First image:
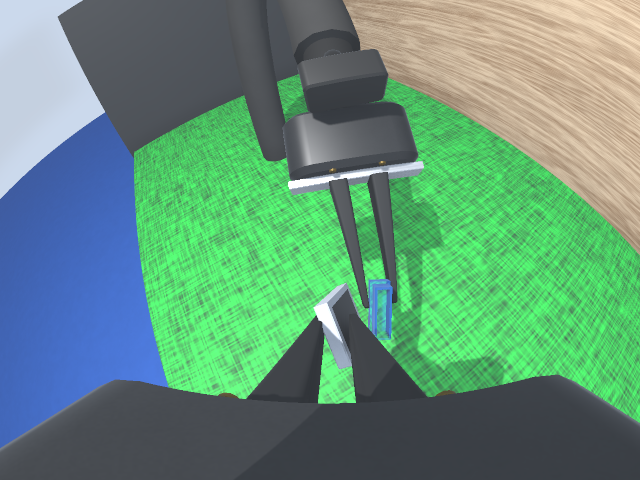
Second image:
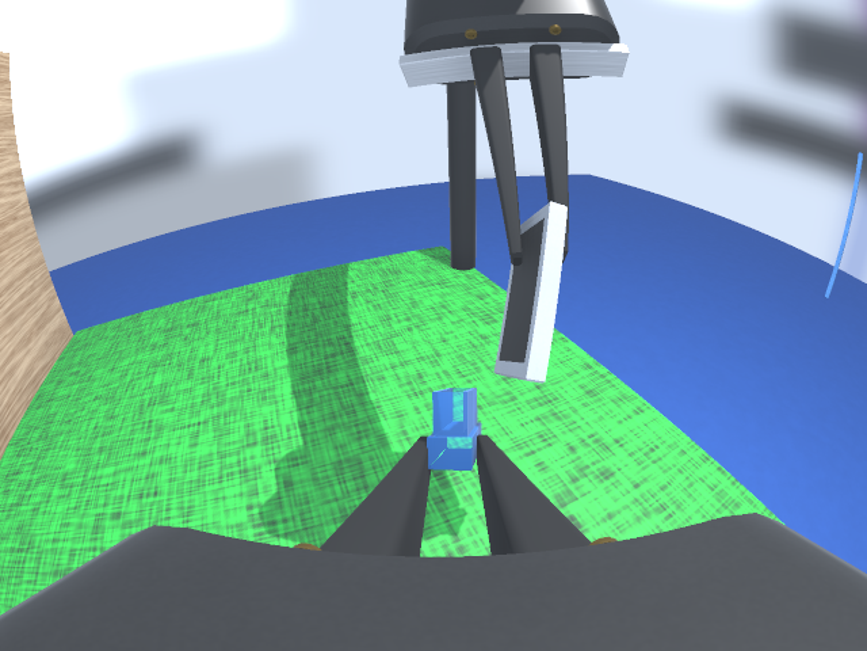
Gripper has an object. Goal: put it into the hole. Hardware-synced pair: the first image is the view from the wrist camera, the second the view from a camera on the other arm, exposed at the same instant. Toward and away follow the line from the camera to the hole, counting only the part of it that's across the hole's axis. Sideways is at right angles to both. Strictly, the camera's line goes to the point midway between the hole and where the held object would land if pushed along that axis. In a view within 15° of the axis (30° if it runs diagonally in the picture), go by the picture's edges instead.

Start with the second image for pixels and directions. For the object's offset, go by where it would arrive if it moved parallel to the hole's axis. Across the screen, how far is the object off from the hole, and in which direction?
19.9 mm to the right

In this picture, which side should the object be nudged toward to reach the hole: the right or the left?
It should be nudged toward the left.

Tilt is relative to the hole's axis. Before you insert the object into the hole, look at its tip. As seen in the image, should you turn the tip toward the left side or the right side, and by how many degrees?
The right side, 10.7 degrees

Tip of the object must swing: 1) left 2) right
2

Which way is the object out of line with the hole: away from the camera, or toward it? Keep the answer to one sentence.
It is out of line toward the camera.

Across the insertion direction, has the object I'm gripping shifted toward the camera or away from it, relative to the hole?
It has shifted toward the camera.

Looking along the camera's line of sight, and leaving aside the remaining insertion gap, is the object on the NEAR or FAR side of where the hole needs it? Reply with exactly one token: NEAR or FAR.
NEAR
